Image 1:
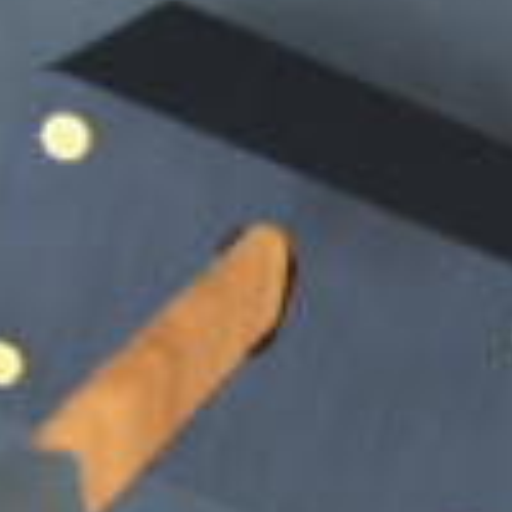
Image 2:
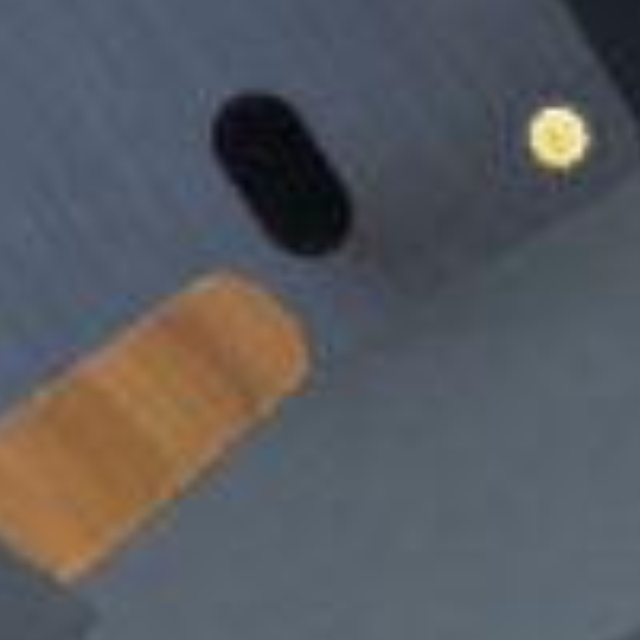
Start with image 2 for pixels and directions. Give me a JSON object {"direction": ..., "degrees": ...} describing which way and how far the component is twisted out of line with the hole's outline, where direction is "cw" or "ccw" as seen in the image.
{"direction": "ccw", "degrees": 11}
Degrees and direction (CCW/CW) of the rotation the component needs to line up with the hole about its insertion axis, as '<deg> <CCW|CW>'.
11 CW
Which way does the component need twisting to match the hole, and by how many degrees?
Clockwise, 11°
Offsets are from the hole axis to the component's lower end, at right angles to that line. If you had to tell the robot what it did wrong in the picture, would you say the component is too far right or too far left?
I'd say it's too far right.
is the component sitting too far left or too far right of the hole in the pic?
too far right
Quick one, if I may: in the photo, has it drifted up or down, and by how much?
Down, 8 mm
